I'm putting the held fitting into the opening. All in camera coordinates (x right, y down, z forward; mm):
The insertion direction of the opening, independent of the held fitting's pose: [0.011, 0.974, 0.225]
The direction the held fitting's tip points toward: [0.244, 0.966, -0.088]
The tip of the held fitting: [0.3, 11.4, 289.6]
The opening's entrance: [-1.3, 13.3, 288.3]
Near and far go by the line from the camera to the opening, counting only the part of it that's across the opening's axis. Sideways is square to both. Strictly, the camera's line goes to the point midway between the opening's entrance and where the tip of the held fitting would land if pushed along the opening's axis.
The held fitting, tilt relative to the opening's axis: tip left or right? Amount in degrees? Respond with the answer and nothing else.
13° right
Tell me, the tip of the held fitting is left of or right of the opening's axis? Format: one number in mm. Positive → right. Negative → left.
+1.5
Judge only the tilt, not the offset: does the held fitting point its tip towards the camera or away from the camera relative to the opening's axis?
towards
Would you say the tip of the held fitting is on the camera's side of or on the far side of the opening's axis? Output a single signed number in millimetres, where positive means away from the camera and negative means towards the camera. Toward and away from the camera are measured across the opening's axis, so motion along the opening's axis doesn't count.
+1.7
